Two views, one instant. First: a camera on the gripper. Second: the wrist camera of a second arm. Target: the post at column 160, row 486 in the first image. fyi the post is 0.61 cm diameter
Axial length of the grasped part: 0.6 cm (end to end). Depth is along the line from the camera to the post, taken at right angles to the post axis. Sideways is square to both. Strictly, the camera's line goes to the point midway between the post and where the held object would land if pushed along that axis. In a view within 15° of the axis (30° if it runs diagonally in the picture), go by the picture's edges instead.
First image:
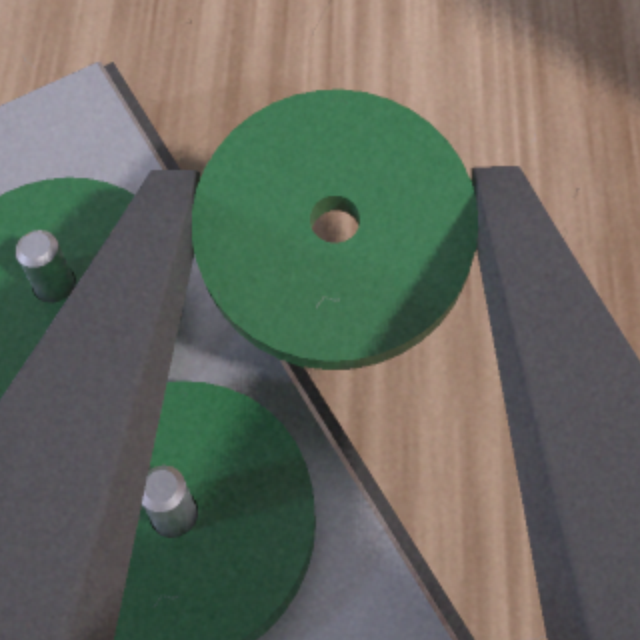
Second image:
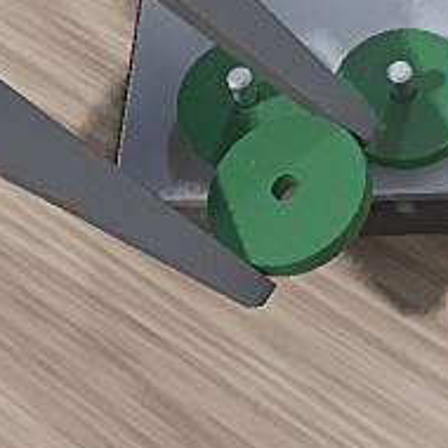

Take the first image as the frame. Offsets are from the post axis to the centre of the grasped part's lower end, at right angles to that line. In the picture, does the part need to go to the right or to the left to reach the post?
It needs to go to the left.
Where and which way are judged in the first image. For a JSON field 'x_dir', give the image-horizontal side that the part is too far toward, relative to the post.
right
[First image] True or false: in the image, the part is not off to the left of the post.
True
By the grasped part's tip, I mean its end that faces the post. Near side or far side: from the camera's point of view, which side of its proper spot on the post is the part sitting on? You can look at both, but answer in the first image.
Far side
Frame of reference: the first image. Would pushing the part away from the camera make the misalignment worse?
Yes
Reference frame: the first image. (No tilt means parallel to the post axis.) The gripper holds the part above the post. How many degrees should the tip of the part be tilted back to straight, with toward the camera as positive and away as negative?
+11°
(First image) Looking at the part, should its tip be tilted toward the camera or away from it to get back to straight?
toward
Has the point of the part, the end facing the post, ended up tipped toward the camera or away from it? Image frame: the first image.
Away from it
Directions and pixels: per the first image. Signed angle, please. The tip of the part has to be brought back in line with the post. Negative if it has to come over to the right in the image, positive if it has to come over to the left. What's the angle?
2°
